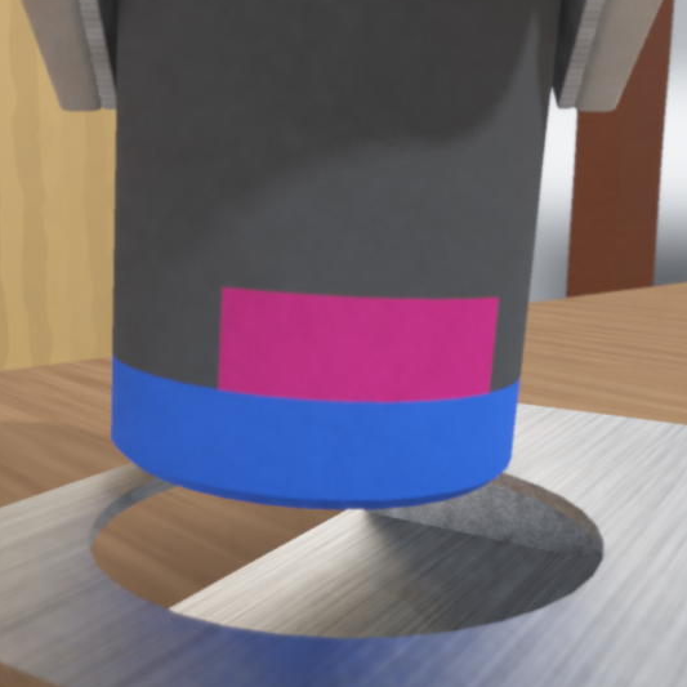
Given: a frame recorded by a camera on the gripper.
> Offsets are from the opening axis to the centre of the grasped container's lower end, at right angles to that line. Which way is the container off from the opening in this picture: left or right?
left

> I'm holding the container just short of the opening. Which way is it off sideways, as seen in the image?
Left.

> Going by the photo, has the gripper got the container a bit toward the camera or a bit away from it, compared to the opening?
A bit away from the camera, 24 mm.

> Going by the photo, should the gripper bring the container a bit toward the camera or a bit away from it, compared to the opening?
A bit toward the camera, 24 mm.

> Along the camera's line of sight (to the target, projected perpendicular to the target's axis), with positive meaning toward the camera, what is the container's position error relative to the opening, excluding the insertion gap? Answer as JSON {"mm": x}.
{"mm": -24}

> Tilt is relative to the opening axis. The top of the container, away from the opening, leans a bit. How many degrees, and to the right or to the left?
3° to the right

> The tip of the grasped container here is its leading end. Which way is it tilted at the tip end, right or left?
left
